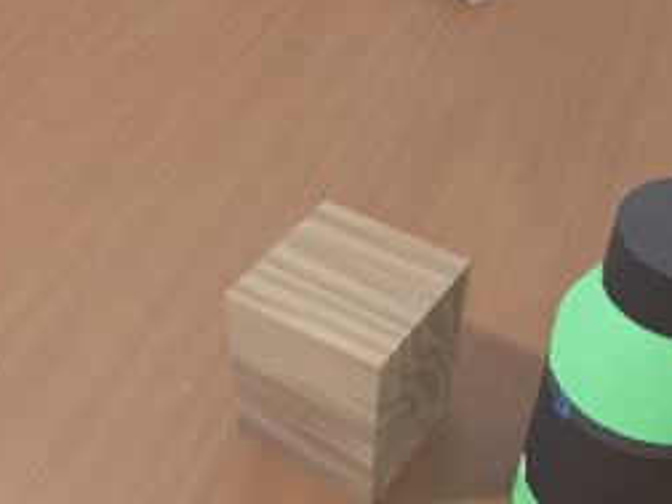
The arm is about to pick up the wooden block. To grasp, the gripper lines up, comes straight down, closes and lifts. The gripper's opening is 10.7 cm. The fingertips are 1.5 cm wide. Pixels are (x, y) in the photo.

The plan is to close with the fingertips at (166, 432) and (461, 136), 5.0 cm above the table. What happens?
The fingers miss it, and close on air.
